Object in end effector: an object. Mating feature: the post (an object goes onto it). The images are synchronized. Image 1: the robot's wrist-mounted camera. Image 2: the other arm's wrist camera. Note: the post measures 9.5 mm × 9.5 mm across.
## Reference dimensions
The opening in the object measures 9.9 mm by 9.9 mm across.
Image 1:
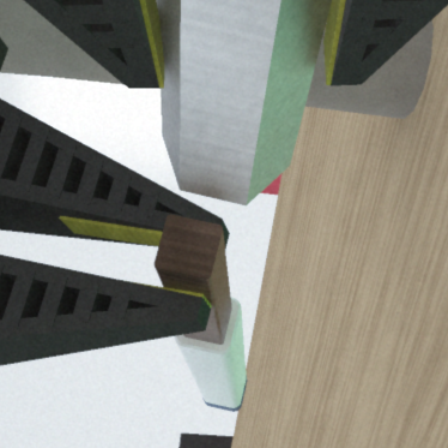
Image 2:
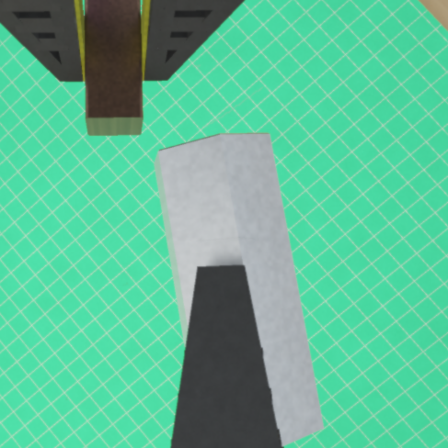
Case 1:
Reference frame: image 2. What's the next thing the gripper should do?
Swing the object's back end 8° left and 5° toward the camera, pivoting on its leading end. Shift the object 0.016 m left and 0.004 m toward the camera. Then push it straight on.
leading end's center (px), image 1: [225, 151]
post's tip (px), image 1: [188, 246]
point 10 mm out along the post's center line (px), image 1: [182, 223]
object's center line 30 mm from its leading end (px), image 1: [240, 15]
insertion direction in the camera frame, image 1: [-0.02, 0.28, 0.96]
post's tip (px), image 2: [114, 127]
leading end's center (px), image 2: [208, 147]
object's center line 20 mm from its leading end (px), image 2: [228, 260]
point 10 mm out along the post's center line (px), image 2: [115, 184]
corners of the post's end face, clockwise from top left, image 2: [84, 118], [143, 117], [141, 135], [87, 135]
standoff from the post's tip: 0.003 m
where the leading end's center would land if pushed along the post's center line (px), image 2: [207, 130]
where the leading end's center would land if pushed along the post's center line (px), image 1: [226, 160]

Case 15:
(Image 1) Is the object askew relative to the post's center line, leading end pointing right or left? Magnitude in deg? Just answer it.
left, 7°

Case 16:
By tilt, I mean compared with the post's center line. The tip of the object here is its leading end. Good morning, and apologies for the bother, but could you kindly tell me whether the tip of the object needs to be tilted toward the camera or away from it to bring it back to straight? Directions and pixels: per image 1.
Away
